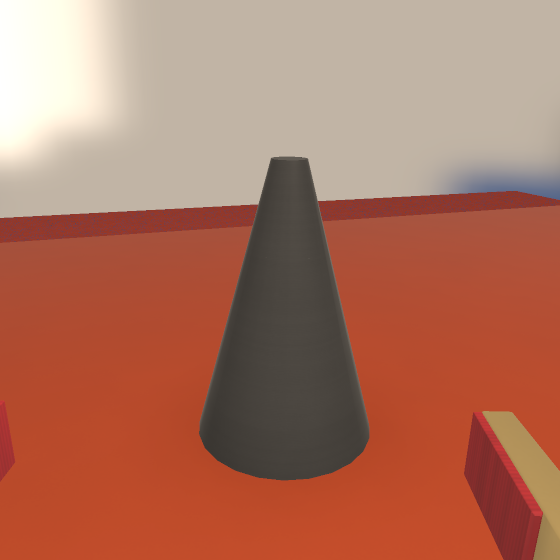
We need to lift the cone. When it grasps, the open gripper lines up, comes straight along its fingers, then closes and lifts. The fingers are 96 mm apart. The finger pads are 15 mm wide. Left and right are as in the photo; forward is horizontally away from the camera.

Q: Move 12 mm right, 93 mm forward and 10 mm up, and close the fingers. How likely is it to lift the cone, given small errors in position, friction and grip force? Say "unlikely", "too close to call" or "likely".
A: too close to call

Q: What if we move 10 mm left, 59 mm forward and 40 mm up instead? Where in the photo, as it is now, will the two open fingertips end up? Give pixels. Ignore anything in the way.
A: (53, 194) and (381, 200)

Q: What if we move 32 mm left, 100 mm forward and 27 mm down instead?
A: (60, 341) and (296, 346)

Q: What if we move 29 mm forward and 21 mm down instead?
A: (73, 433) and (422, 442)

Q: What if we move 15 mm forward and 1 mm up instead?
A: (41, 390) and (446, 400)
